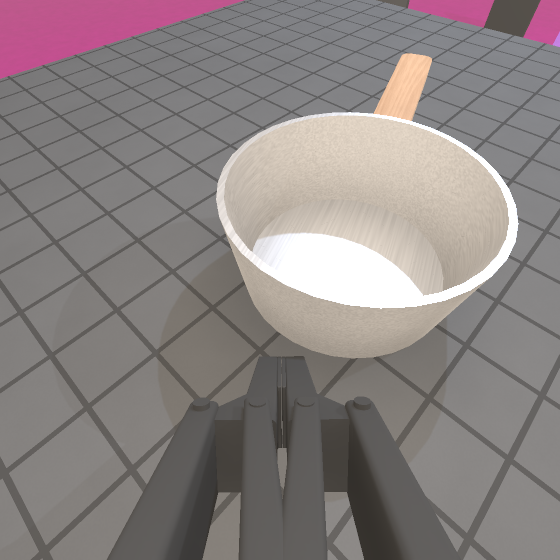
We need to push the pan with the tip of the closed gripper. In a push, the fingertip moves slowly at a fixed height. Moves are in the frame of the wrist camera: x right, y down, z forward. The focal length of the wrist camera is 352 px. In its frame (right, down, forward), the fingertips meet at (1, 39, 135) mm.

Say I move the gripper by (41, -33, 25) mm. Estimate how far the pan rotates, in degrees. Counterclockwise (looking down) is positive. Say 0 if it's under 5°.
16

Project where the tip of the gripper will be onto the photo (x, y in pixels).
(373, 293)
